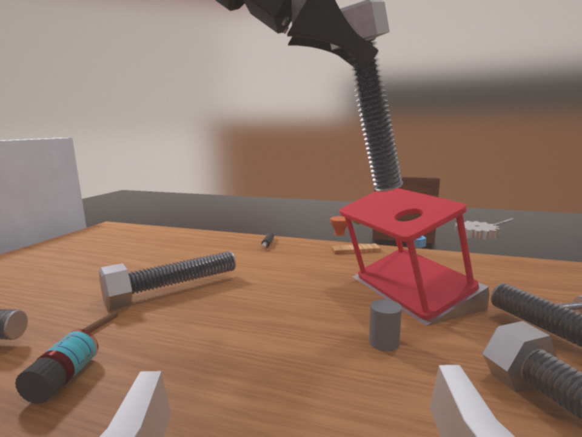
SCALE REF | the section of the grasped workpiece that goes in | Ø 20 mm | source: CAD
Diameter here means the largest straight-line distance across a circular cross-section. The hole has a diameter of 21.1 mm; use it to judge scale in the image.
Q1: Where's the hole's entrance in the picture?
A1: (408, 214)
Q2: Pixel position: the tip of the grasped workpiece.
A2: (388, 187)
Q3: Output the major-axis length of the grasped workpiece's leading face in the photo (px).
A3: 27 px
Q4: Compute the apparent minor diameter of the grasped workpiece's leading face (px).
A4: 7 px
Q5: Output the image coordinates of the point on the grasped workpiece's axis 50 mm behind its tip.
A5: (374, 114)
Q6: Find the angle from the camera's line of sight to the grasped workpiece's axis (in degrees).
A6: 73°
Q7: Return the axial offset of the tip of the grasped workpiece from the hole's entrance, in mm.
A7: 30 mm
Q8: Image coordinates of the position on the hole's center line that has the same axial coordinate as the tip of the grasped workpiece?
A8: (400, 177)
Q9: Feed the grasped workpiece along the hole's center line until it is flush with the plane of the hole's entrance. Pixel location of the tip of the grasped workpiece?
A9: (397, 225)
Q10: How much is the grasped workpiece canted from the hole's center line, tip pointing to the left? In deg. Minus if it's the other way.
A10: 2
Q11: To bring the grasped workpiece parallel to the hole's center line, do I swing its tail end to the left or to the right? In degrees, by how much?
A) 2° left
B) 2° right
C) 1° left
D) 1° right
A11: A
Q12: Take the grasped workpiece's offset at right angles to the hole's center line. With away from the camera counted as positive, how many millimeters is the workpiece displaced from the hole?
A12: -13 mm
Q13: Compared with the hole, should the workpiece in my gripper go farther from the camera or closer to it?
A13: It should go farther from the camera.
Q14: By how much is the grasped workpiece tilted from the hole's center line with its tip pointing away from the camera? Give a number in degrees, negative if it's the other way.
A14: -3
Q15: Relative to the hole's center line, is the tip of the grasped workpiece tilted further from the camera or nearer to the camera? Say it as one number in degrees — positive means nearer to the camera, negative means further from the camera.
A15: 3
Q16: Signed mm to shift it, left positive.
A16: -9 mm
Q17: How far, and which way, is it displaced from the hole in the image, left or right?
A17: 9 mm left
